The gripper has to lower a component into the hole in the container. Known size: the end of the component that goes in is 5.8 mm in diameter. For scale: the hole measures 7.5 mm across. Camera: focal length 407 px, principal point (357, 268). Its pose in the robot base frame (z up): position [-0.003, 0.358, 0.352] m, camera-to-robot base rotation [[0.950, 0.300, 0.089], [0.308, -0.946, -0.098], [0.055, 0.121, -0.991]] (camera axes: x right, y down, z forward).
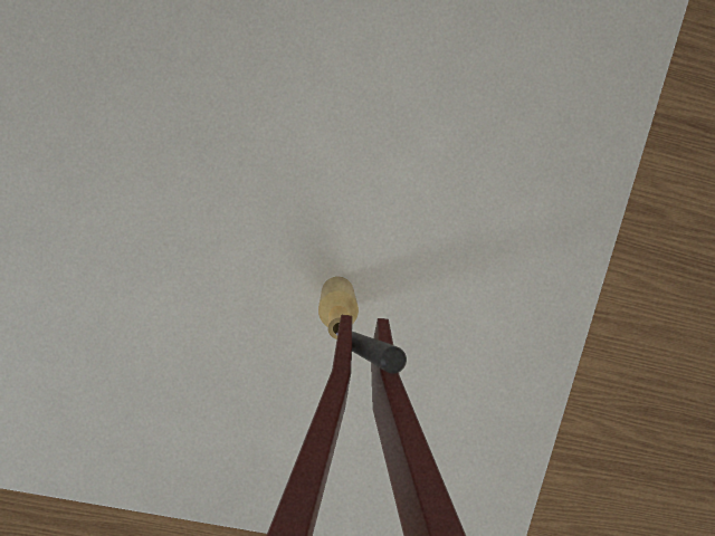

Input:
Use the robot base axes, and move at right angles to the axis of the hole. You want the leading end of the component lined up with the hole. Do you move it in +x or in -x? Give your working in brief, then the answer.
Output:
Move right ≈ 1.2 mm, along [0.95, 0.31, 0.00]
Move down in the image ≈ 5.3 mm, along [0.31, -0.95, 0.00]
x: 1.2 × 0.95 + 5.3 × 0.31 = 2.8 mm
Answer: +x

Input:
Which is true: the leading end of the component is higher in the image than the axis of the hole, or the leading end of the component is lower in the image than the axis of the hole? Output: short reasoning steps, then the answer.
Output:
Tip at (337, 333), hole at (339, 328)
Gap along the axis ≈ 29.2 mm
Pushed straight in, it lands at (336, 319)
Its miss has a component of 8.9 px up in the image
Scale that way ≈ 1.66 px/mm
Offset = 8.9 / 1.66 = 5.4 mm
Answer: Higher

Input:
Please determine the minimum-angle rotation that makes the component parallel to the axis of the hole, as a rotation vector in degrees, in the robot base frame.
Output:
[14, -6, 0]

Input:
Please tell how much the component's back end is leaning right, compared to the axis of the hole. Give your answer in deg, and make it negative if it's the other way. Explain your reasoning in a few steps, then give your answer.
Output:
Tip at (337, 333)
50 mm back along its center line: (359, 343)
If it were straight, that would be at (338, 369)
The difference has a component of 21.3 px right
At about 2.54 px/mm, that's 21.3 / 2.54 = 8.4 mm
Its back end leans asin(8.4 / 50) = 10° that way, so its tip points left
Answer: 10

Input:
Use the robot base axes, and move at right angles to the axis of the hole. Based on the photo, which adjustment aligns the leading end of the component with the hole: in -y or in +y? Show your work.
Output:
Move right ≈ 1.2 mm, along [0.95, 0.31, 0.00]
Move down in the image ≈ 5.3 mm, along [0.31, -0.95, 0.00]
y: 1.2 × 0.31 + 5.3 × -0.95 = -4.7 mm
Answer: -y

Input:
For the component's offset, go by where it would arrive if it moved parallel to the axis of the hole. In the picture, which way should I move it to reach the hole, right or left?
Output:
right

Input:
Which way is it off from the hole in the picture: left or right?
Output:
Left

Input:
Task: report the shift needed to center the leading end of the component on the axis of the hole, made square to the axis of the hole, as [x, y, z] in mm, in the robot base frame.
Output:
[2.8, -4.7, 0.0]

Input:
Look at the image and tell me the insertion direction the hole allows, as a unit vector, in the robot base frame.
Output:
[0.00, 0.00, -1.00]

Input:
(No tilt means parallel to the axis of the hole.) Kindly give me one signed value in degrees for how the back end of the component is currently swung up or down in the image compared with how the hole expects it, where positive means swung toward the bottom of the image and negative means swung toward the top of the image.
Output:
-11°

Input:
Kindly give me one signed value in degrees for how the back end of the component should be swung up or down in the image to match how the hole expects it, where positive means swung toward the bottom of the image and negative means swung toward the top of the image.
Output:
+11°

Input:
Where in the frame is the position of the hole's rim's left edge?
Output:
(332, 328)

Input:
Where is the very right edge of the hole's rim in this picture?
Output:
(345, 328)

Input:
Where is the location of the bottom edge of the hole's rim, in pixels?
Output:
(339, 334)
